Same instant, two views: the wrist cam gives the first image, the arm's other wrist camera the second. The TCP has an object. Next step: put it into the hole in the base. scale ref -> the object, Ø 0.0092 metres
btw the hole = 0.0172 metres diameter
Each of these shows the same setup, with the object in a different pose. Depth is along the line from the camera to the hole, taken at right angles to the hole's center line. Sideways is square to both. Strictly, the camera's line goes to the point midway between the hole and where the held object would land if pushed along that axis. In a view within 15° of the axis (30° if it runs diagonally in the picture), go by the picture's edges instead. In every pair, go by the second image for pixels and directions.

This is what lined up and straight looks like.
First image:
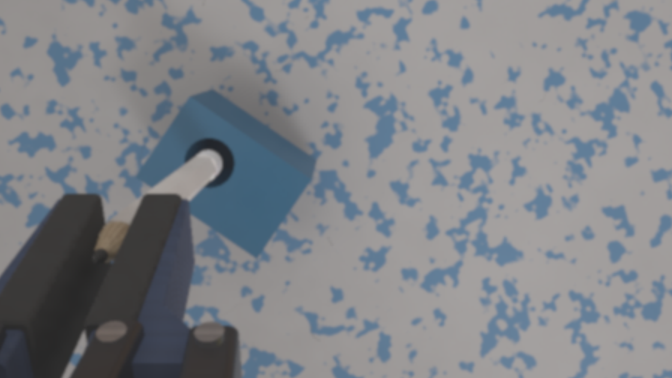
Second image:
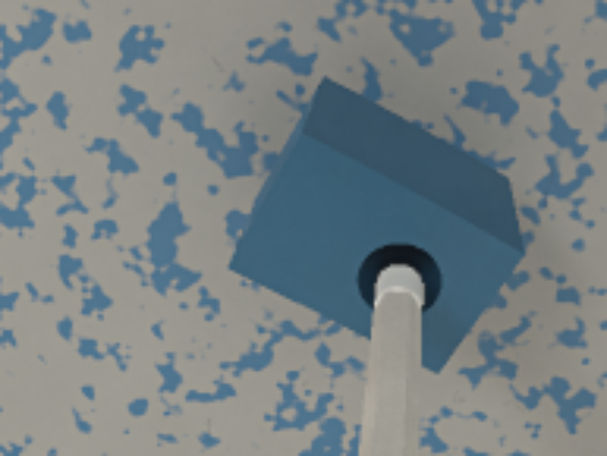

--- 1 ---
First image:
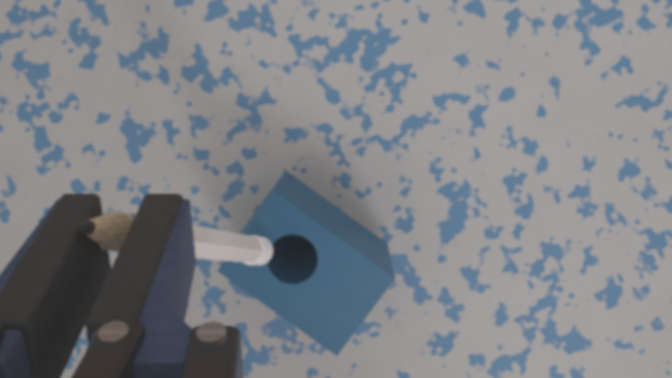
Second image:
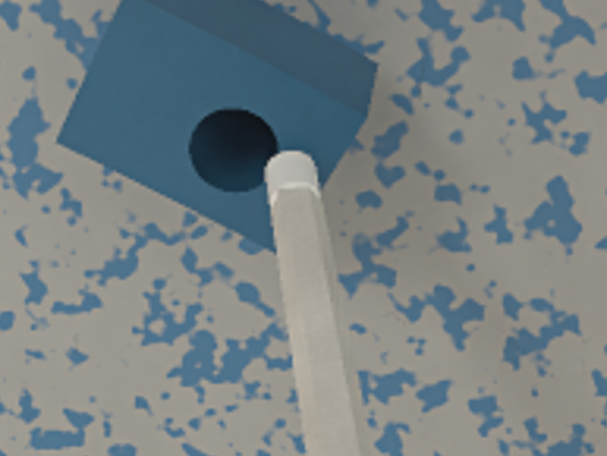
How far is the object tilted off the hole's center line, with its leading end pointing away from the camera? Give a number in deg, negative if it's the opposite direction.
-10
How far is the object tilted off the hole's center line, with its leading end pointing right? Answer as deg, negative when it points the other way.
-18
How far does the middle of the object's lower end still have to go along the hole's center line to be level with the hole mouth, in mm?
3 mm
